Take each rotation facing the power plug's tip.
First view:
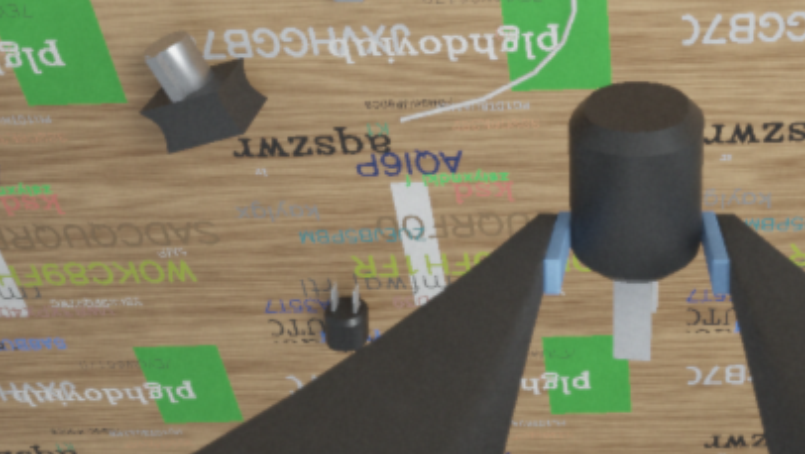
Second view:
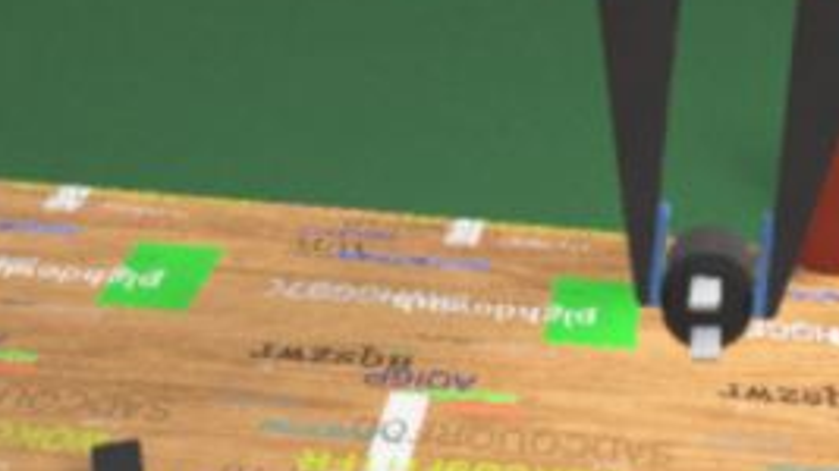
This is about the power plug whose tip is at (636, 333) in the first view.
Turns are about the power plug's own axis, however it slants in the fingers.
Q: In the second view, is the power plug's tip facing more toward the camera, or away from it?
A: Toward
